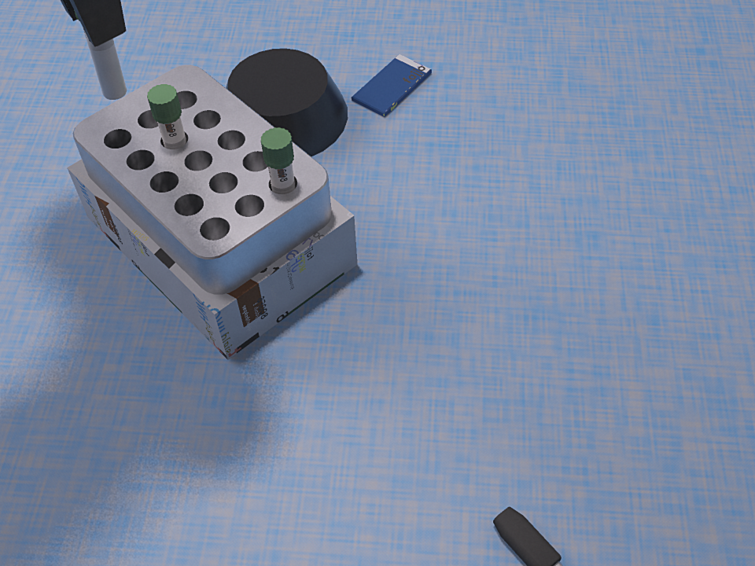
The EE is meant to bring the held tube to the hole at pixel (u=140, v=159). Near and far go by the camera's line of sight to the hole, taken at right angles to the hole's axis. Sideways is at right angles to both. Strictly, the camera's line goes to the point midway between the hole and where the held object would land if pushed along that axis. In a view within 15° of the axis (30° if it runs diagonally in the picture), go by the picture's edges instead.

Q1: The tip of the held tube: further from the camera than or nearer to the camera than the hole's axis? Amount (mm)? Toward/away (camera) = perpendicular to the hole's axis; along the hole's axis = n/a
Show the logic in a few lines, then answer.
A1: Tip at (115,93), hole at (140,159)
Gap along the axis ≈ 32.2 mm
Pushed straight in, it lands at (133,149)
Its miss has a component of 11.9 px further from the camera
Scale that way ≈ 1.62 px/mm
Offset = 11.9 / 1.62 = 7.3 mm
Answer: 7.3 mm further
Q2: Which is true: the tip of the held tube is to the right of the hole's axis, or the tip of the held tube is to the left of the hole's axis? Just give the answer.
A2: Left
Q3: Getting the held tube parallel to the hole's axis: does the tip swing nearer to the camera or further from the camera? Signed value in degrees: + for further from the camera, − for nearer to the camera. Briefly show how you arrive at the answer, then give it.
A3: Tip at (115,93)
20 mm back along its center line: (103,50)
If it were straight, that would be at (102,54)
The difference has a component of 4.1 px further from the camera
At about 1.62 px/mm, that's 4.1 / 1.62 = 2.5 mm
Its upper end leans asin(2.5 / 20) = 7° that way, so its tip points nearer to the camera
Answer: 7
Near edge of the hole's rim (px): (143,169)
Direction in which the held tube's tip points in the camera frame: [0.04, 0.69, 0.72]
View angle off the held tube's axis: 57 deg
